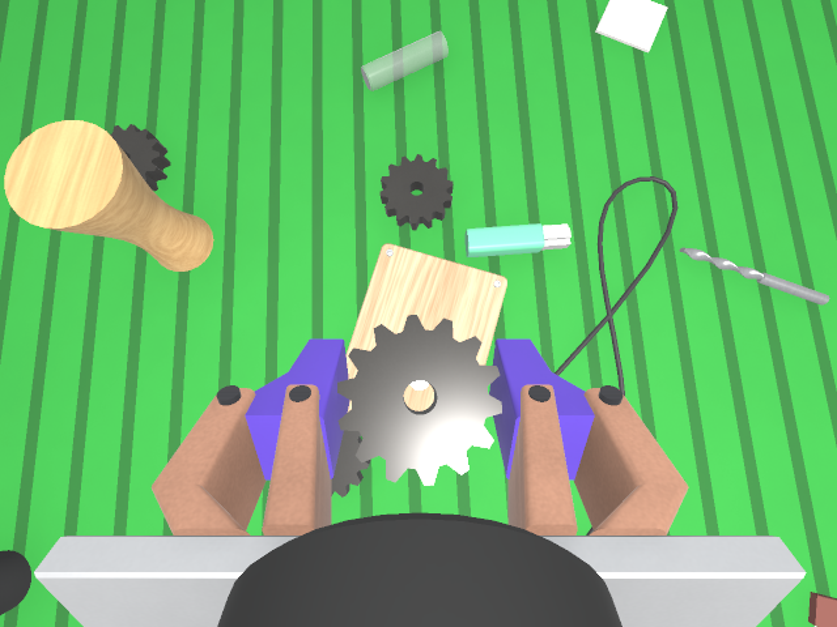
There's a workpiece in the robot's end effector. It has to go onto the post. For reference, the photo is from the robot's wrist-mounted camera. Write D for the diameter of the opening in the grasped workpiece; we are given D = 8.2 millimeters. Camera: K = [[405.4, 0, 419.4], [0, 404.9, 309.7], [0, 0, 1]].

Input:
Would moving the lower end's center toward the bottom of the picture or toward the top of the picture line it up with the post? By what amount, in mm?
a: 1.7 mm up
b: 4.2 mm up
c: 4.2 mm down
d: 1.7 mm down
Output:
b
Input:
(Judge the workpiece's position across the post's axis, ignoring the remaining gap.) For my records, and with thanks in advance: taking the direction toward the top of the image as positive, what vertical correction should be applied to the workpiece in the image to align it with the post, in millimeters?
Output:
+4.2 mm
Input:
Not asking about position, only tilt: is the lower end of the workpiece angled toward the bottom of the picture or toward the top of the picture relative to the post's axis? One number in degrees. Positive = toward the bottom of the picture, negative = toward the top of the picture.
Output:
-1
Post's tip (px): (419, 379)
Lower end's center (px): (419, 395)
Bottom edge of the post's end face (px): (419, 390)
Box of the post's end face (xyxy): [408, 369, 429, 390]
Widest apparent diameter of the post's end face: 21 px
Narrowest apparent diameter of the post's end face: 21 px
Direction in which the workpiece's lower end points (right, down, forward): [-0.03, 0.16, 0.99]
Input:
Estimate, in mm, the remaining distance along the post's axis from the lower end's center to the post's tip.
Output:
Can't tell exactly from nearly end-on: roughly 35 to 51 mm. A side view would settle it.
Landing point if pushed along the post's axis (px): (419, 391)
